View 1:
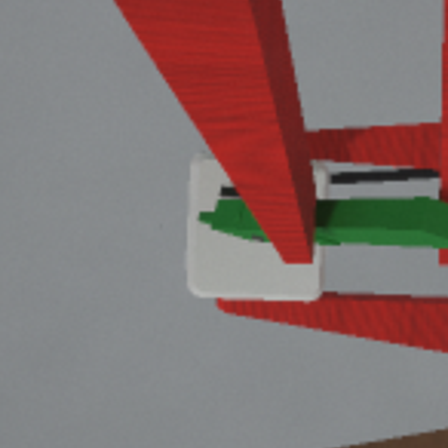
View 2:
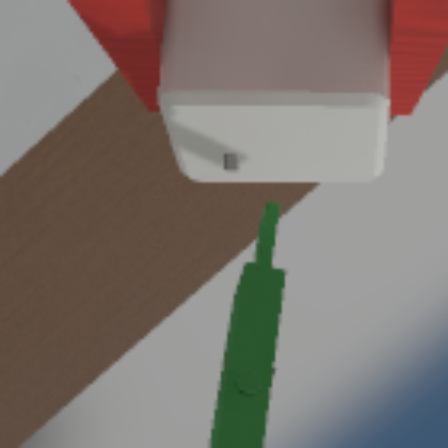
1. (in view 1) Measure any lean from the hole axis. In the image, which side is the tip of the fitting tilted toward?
Left
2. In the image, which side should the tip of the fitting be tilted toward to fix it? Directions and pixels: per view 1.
Right
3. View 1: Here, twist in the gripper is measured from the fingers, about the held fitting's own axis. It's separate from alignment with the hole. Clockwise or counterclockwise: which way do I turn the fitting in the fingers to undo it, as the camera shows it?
counterclockwise
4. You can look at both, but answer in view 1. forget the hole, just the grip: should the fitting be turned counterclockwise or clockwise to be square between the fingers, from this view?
counterclockwise
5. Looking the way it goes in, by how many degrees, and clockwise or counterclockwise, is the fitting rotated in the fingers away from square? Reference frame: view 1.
It's rotated 16° clockwise away from square.
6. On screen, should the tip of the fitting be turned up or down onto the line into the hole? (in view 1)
up
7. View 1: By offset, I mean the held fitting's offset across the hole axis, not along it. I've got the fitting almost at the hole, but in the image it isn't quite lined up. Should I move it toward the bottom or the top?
top
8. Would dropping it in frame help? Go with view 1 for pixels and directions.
No
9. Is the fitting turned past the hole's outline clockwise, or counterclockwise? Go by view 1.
clockwise
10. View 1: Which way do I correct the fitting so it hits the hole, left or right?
right
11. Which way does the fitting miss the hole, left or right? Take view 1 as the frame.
left
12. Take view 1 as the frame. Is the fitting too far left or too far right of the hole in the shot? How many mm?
Left, 4.3 mm
